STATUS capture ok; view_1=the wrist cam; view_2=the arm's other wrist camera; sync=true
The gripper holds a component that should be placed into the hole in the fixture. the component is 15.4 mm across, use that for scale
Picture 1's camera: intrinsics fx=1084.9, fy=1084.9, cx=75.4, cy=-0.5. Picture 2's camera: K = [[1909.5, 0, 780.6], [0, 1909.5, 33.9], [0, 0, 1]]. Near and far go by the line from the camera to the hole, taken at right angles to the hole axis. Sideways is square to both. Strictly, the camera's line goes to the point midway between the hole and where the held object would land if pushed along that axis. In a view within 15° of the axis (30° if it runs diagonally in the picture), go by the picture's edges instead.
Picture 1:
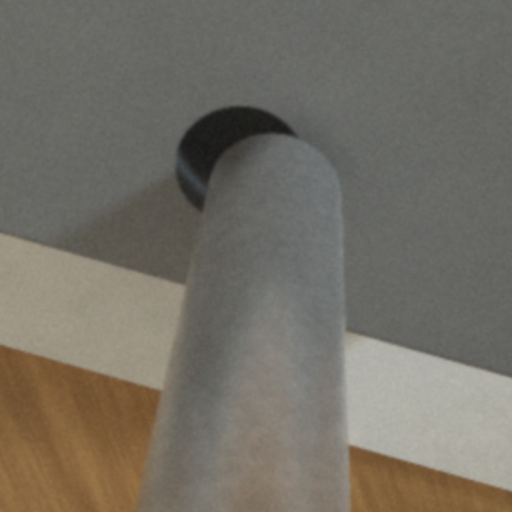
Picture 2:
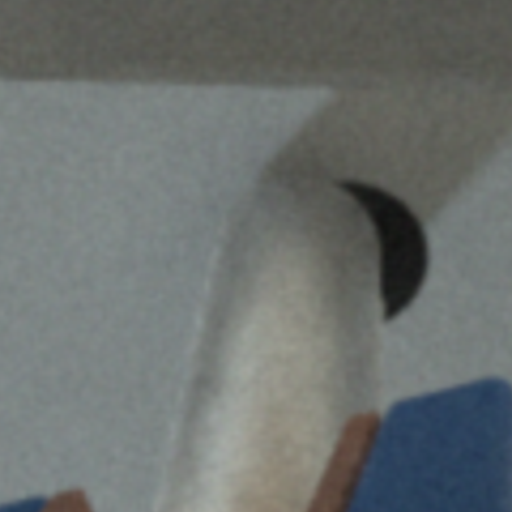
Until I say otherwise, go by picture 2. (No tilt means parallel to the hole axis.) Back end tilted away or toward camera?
toward

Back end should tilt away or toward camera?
away

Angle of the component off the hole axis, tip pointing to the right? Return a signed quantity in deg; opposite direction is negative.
-5.0

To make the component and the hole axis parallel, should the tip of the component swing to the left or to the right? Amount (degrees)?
5.0° right
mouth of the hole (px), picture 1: (239, 166)
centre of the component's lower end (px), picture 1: (274, 193)
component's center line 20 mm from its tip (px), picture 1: (265, 282)
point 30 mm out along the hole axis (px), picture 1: (251, 301)
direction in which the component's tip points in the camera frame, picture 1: [0.22, -0.28, 0.93]
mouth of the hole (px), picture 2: (347, 256)
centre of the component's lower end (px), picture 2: (297, 253)
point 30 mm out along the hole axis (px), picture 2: (306, 390)
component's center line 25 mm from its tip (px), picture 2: (287, 352)
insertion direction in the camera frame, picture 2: [-0.11, -0.25, 0.96]
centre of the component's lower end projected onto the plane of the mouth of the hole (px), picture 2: (301, 244)
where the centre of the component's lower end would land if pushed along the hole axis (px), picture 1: (272, 185)

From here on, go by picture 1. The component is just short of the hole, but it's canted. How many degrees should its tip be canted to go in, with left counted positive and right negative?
+6.2°

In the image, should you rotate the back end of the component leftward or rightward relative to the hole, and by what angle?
Rightward, 6.2°
